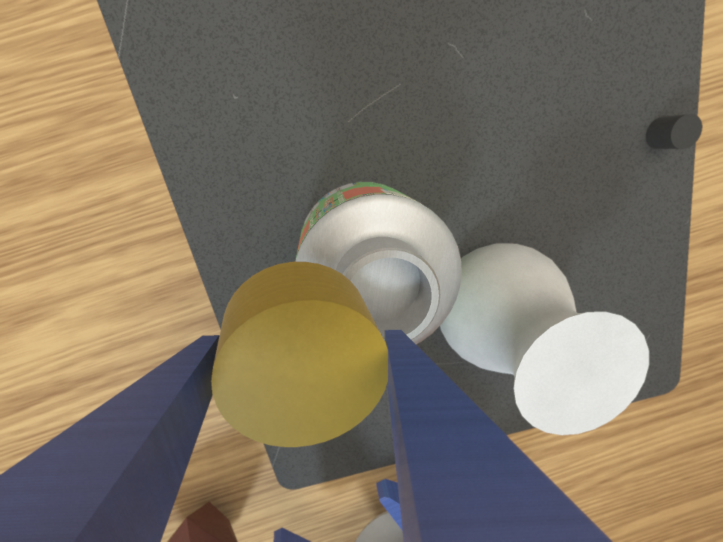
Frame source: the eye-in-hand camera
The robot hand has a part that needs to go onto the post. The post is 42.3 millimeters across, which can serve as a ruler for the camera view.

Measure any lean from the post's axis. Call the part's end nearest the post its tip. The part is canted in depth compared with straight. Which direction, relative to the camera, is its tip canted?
Toward the camera
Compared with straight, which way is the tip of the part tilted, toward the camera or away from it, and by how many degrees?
Toward the camera, 6°
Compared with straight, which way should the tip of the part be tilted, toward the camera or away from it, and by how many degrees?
Away from the camera, 6°
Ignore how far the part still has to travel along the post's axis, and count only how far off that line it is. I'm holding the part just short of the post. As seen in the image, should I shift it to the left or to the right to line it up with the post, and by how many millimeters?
To the right, 34.3 mm
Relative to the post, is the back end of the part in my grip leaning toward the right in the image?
Yes
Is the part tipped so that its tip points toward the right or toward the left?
Its tip points toward the left.
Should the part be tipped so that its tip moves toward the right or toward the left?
Its tip should move toward the right.
